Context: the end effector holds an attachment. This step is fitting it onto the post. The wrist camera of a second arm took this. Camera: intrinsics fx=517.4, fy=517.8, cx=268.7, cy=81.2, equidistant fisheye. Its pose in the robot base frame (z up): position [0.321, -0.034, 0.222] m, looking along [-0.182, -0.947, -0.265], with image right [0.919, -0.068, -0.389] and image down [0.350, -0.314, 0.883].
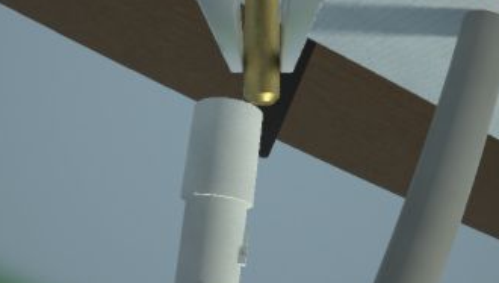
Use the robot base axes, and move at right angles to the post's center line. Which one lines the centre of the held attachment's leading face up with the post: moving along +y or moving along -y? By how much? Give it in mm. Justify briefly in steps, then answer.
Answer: Move right ≈ 9.3 mm, along [0.91, -0.11, -0.39]
Move to the far side ≈ 23.8 mm, along [-0.13, -0.99, -0.02]
y: 9.3 × -0.11 + 23.8 × -0.99 = -24.6 mm
Final answer: -y, 24.6 mm

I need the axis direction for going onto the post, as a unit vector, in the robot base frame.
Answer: [-0.39, 0.07, -0.92]

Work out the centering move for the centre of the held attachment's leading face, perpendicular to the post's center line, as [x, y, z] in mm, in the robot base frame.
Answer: [5.4, -24.6, -4.2]

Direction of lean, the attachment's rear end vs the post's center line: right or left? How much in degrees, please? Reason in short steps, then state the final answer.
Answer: Leading end at (228, 110)
30 mm back along its center line: (213, 226)
If it were straight, that would be at (227, 228)
The difference has a component of 12.8 px left
At about 4.09 px/mm, that's 12.8 / 4.09 = 3.1 mm
Its rear end leans asin(3.1 / 30) = 6° that way, so its leading end points right
Final answer: left, 6 deg

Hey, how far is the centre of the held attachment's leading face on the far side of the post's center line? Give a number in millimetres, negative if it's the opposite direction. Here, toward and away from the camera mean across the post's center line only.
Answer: -23.8

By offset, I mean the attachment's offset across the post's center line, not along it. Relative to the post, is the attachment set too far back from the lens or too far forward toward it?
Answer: Too far forward toward the lens, 23.8 mm.

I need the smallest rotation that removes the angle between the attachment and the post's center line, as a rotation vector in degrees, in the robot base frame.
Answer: [10, 5, -4]

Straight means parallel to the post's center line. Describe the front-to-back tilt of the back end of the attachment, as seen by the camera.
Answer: Leaning toward the camera

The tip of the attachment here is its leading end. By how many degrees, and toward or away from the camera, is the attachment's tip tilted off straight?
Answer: 10 degrees, away from the camera.

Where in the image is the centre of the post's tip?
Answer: (261, 103)

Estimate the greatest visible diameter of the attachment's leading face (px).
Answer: 68 px

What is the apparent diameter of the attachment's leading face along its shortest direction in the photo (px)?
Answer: 24 px

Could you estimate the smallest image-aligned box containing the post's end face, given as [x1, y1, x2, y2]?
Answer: [250, 100, 273, 105]

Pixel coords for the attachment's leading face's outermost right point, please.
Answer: (262, 114)

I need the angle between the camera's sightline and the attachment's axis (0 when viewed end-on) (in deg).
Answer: 69 deg

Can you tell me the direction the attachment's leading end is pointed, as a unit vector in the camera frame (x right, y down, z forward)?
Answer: [0.09, -0.90, 0.42]

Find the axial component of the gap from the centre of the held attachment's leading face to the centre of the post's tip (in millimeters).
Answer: 7.0 mm

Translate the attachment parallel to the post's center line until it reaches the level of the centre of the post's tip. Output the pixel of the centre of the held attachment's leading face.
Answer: (228, 84)
